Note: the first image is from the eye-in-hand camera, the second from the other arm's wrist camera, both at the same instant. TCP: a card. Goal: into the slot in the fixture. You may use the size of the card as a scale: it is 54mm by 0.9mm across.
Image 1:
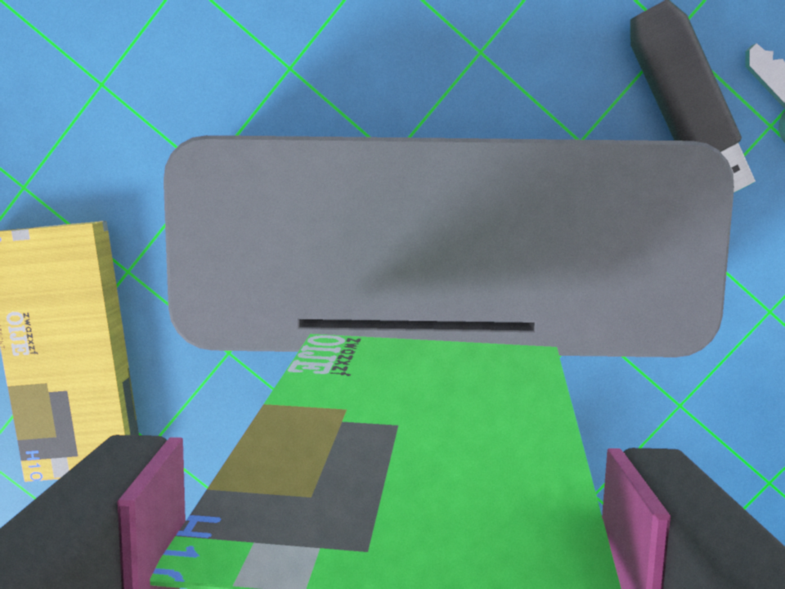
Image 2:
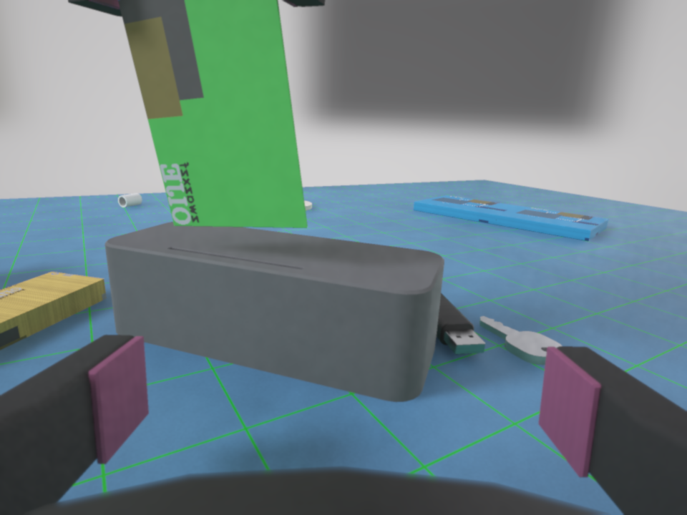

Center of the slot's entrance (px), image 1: (416, 325)
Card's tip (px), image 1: (431, 341)
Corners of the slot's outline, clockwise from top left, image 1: (300, 319), (533, 322), (533, 331), (300, 327)
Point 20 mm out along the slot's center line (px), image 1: (418, 345)
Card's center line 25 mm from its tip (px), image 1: (422, 386)
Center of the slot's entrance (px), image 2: (232, 257)
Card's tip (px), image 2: (236, 226)
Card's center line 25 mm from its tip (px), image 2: (222, 153)
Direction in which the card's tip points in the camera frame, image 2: [0.10, 0.93, 0.36]
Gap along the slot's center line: 11.9 mm
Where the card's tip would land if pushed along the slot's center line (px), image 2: (238, 259)
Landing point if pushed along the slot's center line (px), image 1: (429, 330)
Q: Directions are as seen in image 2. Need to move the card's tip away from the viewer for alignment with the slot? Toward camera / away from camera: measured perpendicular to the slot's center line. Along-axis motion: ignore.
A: Yes
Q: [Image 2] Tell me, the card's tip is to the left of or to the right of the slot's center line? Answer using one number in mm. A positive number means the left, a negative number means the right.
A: -1.8
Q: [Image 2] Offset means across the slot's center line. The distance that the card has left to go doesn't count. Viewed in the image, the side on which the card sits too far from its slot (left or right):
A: Right
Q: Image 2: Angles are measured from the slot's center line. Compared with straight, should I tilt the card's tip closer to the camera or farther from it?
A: Closer to the camera.
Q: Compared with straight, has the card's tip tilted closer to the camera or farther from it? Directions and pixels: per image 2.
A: Farther from the camera.
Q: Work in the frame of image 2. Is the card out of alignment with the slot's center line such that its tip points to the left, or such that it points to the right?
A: Right
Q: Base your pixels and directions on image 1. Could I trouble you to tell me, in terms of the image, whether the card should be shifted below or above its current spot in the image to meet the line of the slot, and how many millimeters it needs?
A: Above, 1.2 mm
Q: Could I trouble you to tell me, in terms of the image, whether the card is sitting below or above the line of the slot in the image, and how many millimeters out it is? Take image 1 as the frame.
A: Below, 1.2 mm
